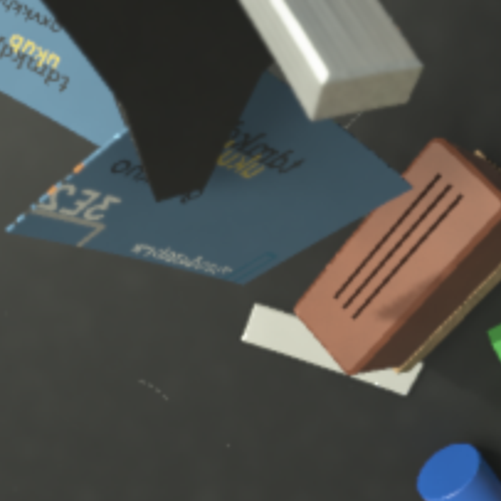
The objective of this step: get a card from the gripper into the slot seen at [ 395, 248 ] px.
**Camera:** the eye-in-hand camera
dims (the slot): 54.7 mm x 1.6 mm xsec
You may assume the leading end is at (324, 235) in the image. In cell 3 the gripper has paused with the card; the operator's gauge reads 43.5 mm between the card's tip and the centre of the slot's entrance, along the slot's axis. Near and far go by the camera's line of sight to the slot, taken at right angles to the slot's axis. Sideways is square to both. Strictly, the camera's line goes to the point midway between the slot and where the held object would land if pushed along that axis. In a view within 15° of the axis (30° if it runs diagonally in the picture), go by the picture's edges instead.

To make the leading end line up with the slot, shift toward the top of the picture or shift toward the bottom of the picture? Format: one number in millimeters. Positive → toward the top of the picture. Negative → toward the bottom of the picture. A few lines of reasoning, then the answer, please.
Leading end at (324, 235), slot at (395, 248)
Gap along the axis ≈ 43.5 mm
Pushed straight in, it lands at (399, 245)
Its miss has a component of 3.6 px toward the top of the picture
Scale that way ≈ 3.16 px/mm
Offset = 3.6 / 3.16 = 1.1 mm
Answer: -1.1

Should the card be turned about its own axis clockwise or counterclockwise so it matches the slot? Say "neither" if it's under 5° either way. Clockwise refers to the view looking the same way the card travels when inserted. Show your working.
Across its leading end, its midline runs from (247, 281) to (408, 189)
Matched to the slot, that would run from (261, 303) to (391, 167)
So it's rolled about 17° clockwise
Answer: counterclockwise

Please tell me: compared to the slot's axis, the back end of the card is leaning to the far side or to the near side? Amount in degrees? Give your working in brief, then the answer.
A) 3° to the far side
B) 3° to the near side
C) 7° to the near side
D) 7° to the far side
Leading end at (324, 235)
50 mm back along its center line: (222, 189)
If it were straight, that would be at (196, 225)
The difference has a component of 21.4 px to the near side
At about 3.71 px/mm, that's 21.4 / 3.71 = 5.8 mm
Its back end leans asin(5.8 / 50) = 7° that way, so its leading end points to the far side
Answer: C
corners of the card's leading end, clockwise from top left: (246, 279), (407, 188), (409, 191), (247, 282)
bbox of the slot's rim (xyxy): [343, 184, 451, 308]
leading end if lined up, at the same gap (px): (320, 239)
